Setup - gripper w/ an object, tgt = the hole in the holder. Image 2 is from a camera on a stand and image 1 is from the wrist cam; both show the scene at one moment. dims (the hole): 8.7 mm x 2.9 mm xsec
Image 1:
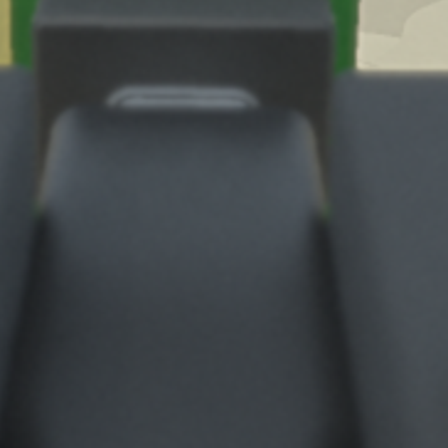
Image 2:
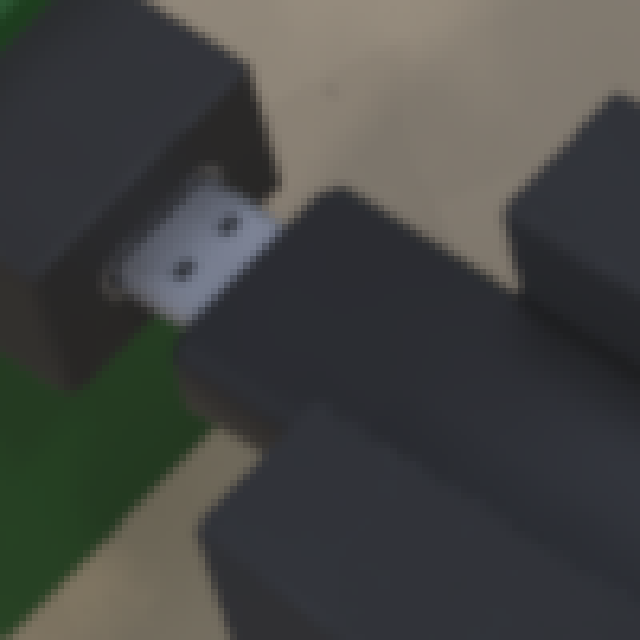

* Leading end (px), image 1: [183, 117]
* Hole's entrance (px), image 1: [182, 118]
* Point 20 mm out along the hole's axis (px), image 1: [180, 257]
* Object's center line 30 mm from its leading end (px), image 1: [179, 348]
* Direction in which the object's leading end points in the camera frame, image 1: [0.02, -0.40, 0.91]
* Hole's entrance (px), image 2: [162, 232]
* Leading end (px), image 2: [164, 231]
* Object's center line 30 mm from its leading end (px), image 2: [585, 496]
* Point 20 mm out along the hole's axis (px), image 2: [440, 407]
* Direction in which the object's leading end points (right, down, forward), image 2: [-0.82, -0.48, 0.30]
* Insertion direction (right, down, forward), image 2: [-0.82, -0.48, 0.30]
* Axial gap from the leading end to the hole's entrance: 0.1 mm
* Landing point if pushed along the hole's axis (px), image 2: [162, 230]
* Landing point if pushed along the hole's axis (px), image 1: [183, 116]
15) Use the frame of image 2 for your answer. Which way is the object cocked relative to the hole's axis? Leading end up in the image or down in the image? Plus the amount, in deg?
0.0°
